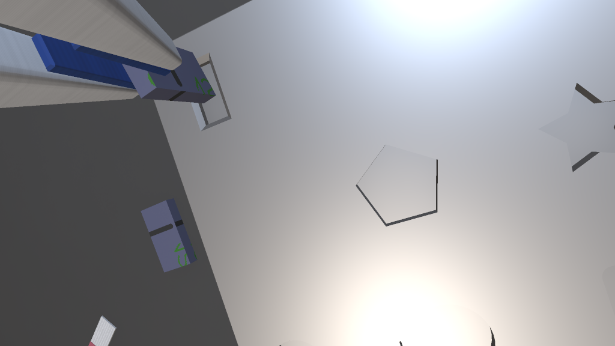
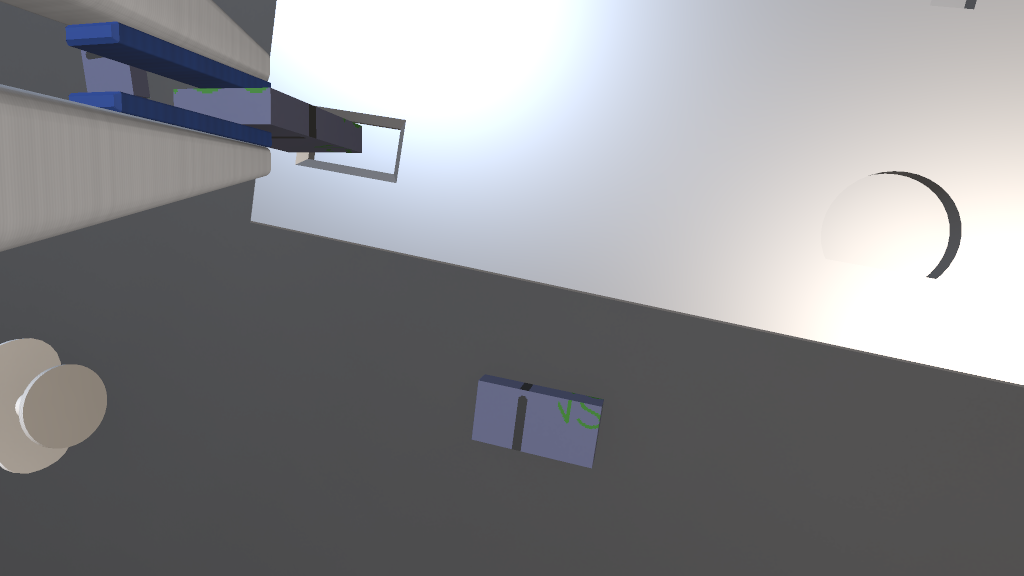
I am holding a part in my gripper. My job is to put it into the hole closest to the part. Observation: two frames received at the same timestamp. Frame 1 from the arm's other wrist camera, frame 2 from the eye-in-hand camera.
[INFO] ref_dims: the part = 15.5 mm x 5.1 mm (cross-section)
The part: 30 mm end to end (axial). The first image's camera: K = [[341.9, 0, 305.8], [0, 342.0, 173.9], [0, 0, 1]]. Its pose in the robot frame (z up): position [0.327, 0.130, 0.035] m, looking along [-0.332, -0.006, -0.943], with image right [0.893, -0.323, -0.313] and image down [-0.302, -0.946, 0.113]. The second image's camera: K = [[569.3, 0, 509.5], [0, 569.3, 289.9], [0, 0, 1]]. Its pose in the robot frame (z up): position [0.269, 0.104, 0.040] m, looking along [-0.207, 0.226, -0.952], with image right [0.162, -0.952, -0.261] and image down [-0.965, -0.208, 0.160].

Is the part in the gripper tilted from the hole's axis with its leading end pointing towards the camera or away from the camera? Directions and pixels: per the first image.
away

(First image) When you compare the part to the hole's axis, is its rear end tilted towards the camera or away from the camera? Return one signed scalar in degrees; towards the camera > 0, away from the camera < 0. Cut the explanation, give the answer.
3

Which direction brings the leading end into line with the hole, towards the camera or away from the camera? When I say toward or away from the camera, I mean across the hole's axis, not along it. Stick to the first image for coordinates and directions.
towards

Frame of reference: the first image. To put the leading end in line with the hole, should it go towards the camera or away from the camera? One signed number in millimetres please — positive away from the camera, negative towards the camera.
-3.0

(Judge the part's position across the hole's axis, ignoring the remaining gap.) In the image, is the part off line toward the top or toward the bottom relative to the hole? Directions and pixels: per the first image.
Toward the top

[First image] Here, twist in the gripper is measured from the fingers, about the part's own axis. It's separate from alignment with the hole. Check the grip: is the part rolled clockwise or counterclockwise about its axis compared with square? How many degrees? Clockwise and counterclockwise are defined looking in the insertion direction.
0°

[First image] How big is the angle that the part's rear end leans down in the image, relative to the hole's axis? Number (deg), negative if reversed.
3

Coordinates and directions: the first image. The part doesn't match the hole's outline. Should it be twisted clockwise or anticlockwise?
clockwise

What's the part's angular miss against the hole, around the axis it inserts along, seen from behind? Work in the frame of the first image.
9 degrees counterclockwise
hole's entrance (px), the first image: x=204, y=92
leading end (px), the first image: x=198, y=78
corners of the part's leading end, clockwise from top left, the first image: x=180, y=61, x=192, y=52, x=216, y=95, x=204, y=103
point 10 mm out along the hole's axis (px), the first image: x=186, y=87
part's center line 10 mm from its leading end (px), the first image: x=180, y=74
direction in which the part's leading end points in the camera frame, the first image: [0.22, -0.16, 0.96]
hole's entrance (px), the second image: x=348, y=142
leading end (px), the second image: x=324, y=139
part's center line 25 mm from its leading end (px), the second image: x=243, y=113
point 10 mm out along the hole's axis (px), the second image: x=319, y=134
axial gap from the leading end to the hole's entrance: 0.7 mm
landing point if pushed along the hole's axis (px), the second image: x=326, y=139
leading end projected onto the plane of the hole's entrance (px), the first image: x=199, y=78
